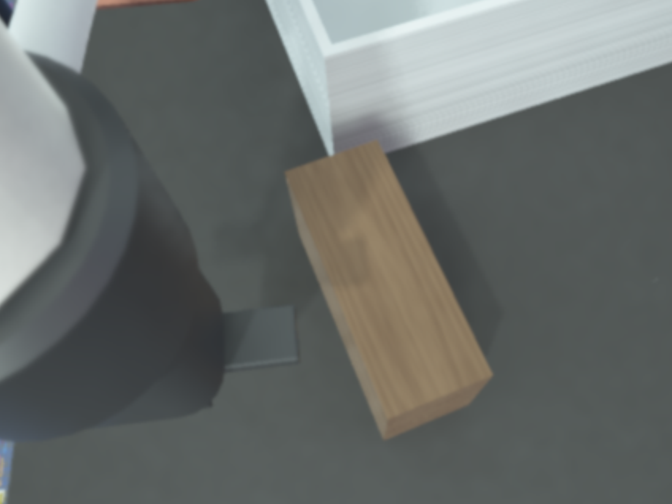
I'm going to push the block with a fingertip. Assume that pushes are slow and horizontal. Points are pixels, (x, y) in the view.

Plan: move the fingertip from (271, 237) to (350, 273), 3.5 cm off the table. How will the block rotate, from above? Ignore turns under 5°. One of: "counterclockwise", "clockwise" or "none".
clockwise
